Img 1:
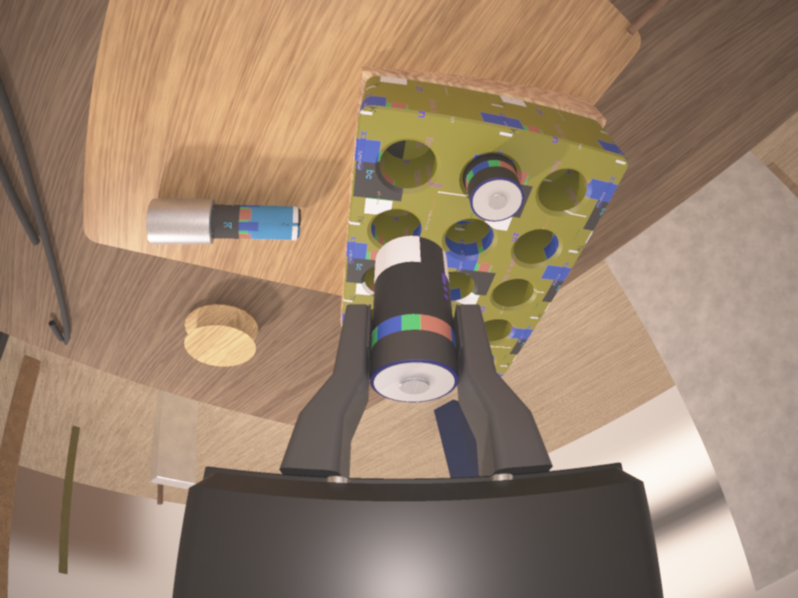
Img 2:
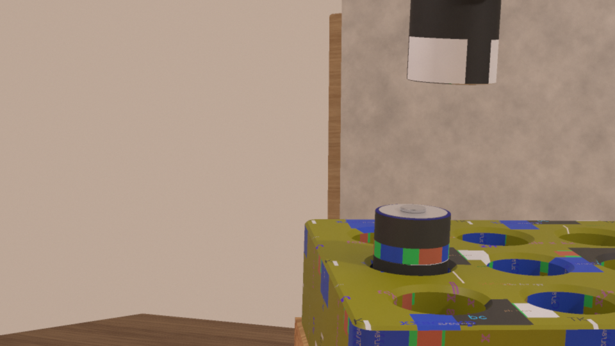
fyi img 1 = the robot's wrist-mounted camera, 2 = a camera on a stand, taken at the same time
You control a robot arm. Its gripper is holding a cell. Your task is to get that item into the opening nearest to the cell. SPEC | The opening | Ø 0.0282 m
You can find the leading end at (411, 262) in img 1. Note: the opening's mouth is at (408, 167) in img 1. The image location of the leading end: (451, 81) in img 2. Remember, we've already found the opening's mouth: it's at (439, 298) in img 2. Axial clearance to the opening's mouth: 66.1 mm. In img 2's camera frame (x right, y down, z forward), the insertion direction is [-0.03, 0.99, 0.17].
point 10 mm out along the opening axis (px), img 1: (408, 178)
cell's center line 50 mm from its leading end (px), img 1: (414, 383)
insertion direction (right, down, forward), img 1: [0.00, -0.76, 0.65]
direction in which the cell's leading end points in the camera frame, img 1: [0.00, -0.76, 0.65]
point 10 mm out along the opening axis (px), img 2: (441, 267)
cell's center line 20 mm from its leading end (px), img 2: (455, 12)
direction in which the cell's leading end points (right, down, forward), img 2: [-0.03, 0.99, 0.17]
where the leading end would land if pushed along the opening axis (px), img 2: (439, 298)
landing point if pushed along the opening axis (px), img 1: (408, 167)

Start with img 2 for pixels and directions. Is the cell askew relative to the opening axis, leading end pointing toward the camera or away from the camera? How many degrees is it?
0°

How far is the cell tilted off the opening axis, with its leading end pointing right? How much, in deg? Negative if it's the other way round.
0

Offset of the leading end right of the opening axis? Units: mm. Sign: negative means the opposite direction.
0
